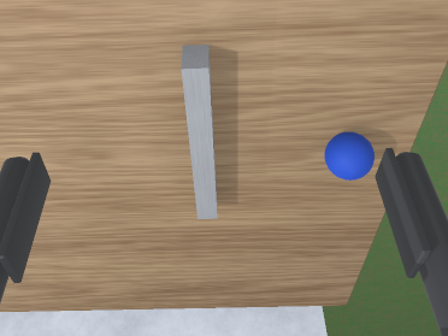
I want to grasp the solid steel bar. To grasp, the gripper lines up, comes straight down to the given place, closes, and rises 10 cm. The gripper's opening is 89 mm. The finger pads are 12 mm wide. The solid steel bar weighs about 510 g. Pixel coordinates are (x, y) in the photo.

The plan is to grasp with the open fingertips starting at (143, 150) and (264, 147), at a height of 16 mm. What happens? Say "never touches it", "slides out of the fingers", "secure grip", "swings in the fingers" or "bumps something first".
secure grip
